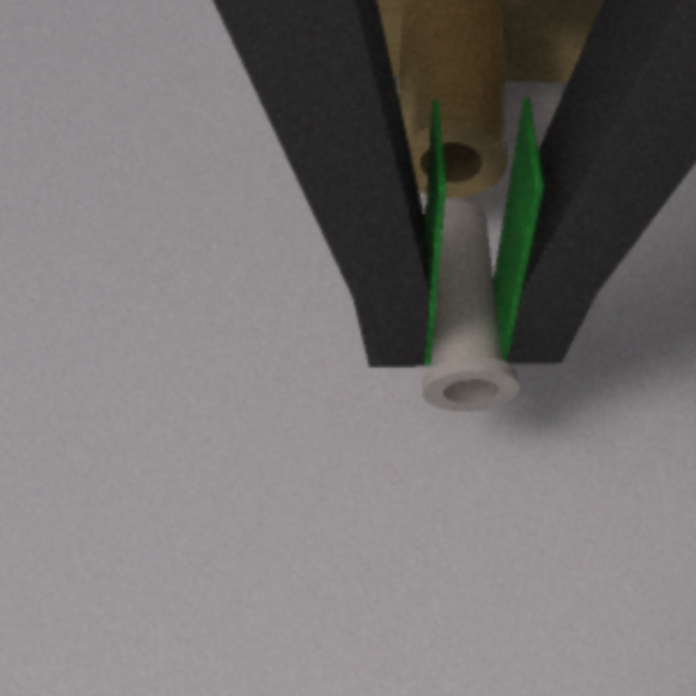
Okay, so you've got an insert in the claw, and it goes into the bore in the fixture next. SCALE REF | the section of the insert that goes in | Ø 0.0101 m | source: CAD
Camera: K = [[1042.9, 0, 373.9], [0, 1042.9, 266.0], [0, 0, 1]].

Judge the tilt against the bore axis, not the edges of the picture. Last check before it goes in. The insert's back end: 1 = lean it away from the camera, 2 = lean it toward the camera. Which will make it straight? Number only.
2
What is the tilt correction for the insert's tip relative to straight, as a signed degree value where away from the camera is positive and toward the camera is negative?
+3°
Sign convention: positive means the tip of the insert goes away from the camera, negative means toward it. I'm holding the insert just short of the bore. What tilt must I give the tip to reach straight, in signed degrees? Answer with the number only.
3
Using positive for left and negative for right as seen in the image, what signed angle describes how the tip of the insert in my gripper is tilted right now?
5°
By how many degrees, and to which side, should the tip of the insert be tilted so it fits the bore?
5° to the right
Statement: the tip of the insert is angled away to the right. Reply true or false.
false
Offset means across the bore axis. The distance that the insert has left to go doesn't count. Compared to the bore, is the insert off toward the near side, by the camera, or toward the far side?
Toward the near side, 4 mm.
